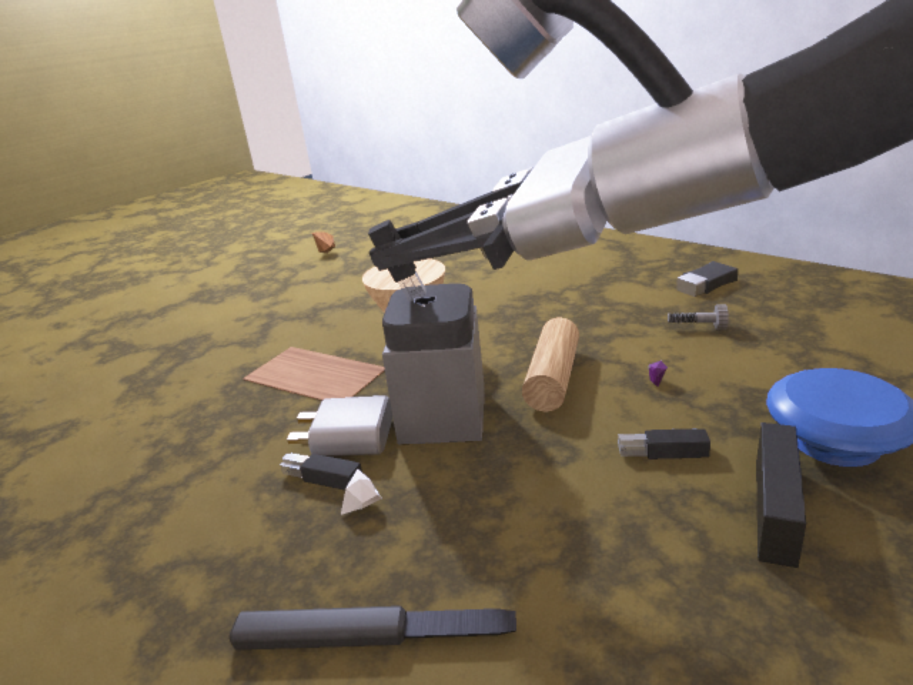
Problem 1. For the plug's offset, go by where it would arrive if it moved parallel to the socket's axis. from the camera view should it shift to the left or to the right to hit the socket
to the right

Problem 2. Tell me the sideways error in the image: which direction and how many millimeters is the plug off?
Left, 3.9 mm

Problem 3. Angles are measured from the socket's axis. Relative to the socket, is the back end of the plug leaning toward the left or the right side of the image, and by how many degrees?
Toward the left side, 19.9 degrees

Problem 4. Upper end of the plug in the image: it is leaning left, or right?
left

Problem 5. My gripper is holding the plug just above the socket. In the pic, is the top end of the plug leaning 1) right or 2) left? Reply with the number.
2
